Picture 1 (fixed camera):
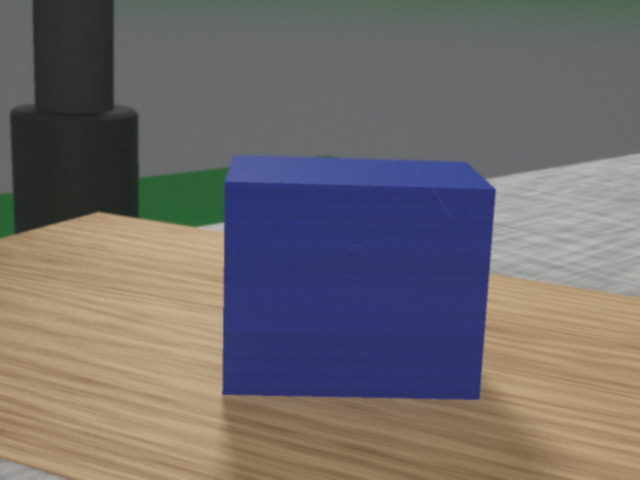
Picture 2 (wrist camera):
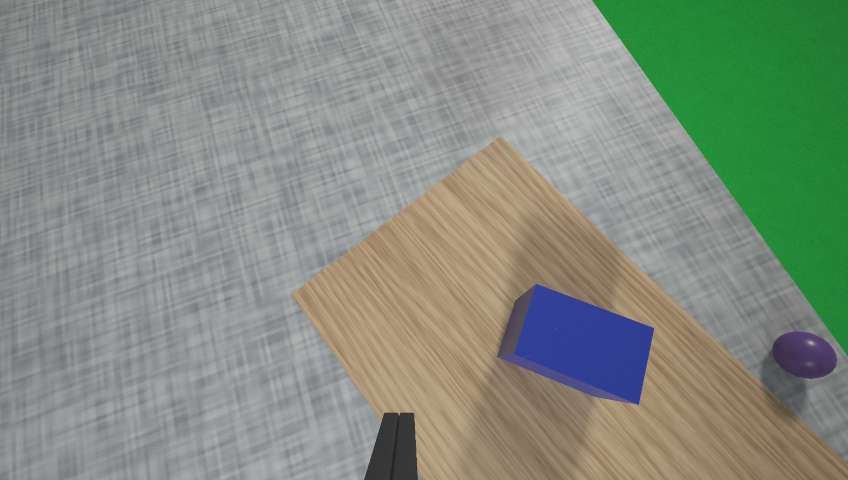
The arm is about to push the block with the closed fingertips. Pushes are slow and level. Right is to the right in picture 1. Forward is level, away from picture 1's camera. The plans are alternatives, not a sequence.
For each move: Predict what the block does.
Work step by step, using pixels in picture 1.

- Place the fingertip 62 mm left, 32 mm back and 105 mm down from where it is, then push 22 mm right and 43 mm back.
Center of mass: (351, 272)
Path: (387, 200) to (479, 234)
Looking along the push, its line passes 28 mm left of the center of mass.
Pushing on the left turns it clockwise.
Answer: It slides, and turns clockwise by about 40° (seen from above).

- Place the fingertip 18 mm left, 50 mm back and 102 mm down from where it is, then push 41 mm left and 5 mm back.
Center of mass: (351, 272)
Path: (541, 207) to (406, 206)
Looking along the push, its line passes 12 mm right of the center of mass.
Pushing on the right turns it counterclockwise.
Answer: It slides, and turns counterclockwise by about 20° (seen from above).

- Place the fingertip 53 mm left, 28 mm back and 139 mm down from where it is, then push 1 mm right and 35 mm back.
Center of mass: (351, 272)
Path: (408, 301) to (422, 338)
Looking along the push, its line passes 22 mm left of the center of mass.
Pushing on the left turns it clockwise.
Answer: It slides, and turns clockwise by about 25° (seen from above).

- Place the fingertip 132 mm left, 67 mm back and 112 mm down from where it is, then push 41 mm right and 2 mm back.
Center of mass: (351, 272)
Path: (146, 240) to (290, 246)
The line of the push goes through the center of mass.
That leaves almost no lever to turn it.
Answer: It slides along with almost no turn.
